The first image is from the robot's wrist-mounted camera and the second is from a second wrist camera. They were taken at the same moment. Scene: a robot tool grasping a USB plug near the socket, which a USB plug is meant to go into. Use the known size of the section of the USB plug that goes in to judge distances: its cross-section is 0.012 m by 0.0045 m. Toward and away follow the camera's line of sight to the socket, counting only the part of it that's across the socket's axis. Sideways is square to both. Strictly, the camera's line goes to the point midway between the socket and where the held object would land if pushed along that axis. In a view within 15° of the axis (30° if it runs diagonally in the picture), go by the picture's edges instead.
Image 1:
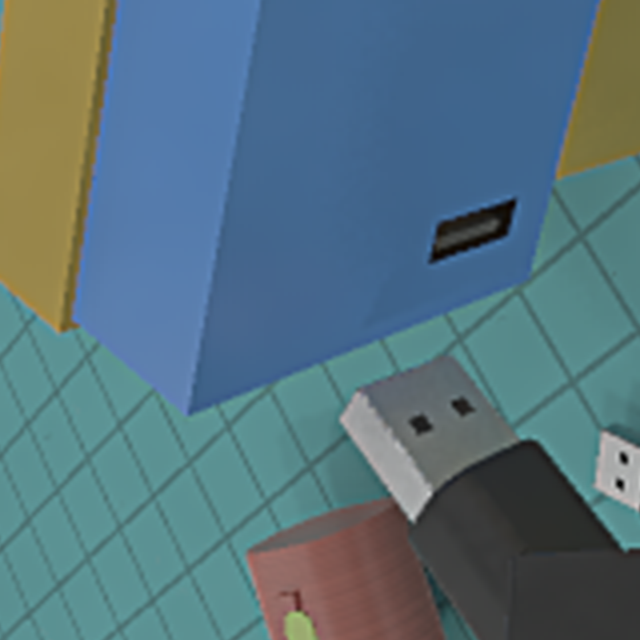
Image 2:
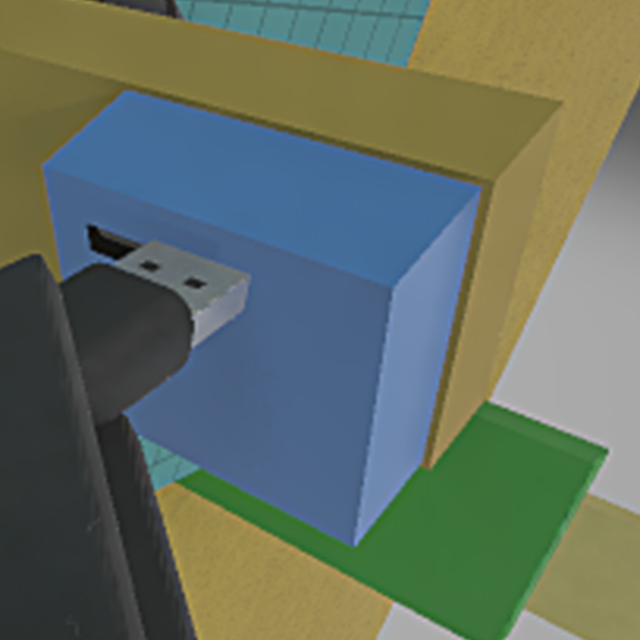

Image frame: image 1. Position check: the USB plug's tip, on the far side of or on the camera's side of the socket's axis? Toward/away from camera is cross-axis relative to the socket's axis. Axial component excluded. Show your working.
Image 1: leading end at [396, 384], socket at [474, 230]
Image 2: leading end at [197, 274], socket at [127, 251]
Let g be the gap along the axis, d the offset away from image 1's camera, and s the offset downward in image 1
s ≈ 16.3 mm
In image 1 it looks 1.4 mm out along the axis: 0.84 g + 0.54 d - 0.04 s = 1.4
In image 2 it looks 7.1 mm across the axis (down is positive): -1.0 d + 0.01 s = 7.1
Solving: g = 6.9 mm, d = -6.9 mm
So: Camera's side
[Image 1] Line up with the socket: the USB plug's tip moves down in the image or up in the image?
Up
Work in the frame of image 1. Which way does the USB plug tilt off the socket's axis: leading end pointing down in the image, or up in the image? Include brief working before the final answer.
Leading end at [396, 384]
10 mm back along its center line: [459, 468]
If it were straight, that would be at [473, 440]
The difference has a component of 32.3 px down in the image
At about 11.78 px/mm, that's 32.3 / 11.78 = 2.7 mm
Its rear end leans asin(2.7 / 10) = 16° that way, so its leading end points up in the image
So: Up
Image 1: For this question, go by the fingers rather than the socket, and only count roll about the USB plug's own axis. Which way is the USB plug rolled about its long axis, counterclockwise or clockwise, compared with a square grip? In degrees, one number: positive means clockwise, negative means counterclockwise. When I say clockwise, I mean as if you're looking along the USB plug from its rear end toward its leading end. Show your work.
Across its leading end, its midline runs from [346, 403] to [442, 366]
Square in the fingers, that would run from [341, 415] to [448, 355]
So it's rolled about 17° clockwise
So: 17
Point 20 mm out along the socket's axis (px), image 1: [624, 322]
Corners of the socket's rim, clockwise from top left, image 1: [437, 222], [518, 197], [508, 236], [427, 265]
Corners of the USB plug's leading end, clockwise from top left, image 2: [153, 238], [252, 274], [243, 311], [147, 273]
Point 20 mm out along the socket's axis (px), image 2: [25, 351]
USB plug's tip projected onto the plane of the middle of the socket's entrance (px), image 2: [234, 236]
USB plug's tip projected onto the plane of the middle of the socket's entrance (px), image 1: [347, 348]
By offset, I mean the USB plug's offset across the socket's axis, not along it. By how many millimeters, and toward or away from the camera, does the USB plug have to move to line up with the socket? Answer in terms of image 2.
16.0 mm away from the camera.
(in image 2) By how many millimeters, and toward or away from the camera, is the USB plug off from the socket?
16.0 mm toward the camera.
